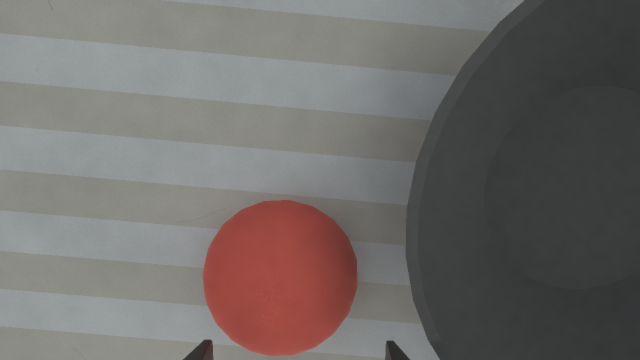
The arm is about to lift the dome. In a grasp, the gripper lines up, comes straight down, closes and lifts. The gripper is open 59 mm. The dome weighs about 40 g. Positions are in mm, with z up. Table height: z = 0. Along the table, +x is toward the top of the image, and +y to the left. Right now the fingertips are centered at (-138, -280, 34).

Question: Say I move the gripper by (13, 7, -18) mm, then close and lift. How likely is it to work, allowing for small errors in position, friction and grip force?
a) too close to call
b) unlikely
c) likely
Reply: a
